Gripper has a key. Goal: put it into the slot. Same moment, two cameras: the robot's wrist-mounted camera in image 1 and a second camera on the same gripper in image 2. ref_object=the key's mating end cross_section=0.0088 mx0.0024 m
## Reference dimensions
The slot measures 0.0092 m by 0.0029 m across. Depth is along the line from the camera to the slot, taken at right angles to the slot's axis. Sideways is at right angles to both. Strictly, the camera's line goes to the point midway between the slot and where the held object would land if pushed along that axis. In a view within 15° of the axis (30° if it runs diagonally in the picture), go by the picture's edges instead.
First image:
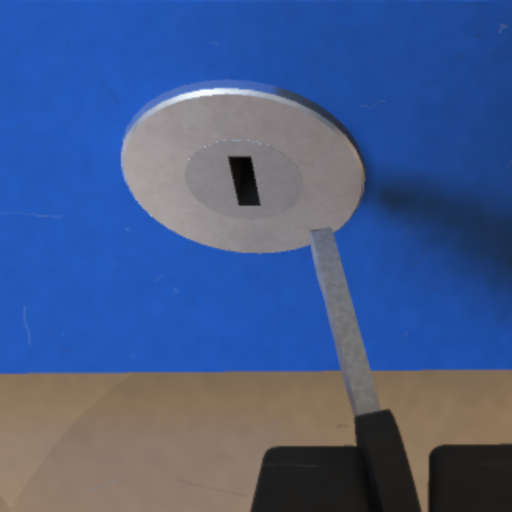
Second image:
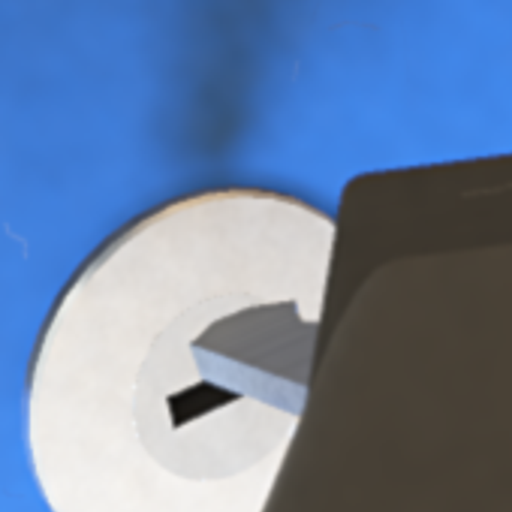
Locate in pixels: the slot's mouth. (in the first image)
(244, 181)
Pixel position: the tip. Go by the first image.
(319, 236)
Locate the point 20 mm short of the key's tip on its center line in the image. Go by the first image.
(354, 370)
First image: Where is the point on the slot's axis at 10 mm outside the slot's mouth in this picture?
(240, 246)
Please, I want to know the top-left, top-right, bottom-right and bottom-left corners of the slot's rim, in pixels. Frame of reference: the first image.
(227, 156), (251, 156), (260, 205), (238, 205)
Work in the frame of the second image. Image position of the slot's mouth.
(223, 388)
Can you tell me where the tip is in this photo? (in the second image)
(236, 330)
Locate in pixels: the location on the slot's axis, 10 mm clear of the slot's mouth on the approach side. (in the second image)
(292, 433)
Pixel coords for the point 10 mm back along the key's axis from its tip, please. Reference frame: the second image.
(296, 350)
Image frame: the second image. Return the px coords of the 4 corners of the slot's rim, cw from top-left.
(164, 396), (271, 347), (279, 380), (173, 429)
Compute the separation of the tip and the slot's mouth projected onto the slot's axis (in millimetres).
10.6
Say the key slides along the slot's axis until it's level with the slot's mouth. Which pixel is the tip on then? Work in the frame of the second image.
(162, 285)
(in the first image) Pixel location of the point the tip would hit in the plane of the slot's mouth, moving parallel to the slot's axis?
(321, 167)
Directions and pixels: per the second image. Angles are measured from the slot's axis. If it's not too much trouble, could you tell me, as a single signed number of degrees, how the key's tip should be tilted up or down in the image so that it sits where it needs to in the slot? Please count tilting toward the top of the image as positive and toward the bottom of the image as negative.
+5°
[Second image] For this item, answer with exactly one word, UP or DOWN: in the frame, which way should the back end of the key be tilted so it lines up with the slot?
DOWN
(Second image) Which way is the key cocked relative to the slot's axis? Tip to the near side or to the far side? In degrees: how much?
13 degrees to the far side
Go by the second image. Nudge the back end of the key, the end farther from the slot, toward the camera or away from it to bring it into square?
Away from it
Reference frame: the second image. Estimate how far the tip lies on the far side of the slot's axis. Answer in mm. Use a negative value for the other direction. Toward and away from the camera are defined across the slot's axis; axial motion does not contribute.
-9.4
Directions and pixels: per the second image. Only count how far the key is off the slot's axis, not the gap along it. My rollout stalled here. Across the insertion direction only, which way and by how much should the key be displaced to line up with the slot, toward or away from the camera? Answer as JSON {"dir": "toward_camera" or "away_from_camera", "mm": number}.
{"dir": "away_from_camera", "mm": 9.4}
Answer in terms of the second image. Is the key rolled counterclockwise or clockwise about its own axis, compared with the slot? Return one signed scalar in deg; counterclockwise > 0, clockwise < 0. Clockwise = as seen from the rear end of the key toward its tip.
0
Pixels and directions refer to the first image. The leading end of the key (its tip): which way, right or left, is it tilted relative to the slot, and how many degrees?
Left, 12°
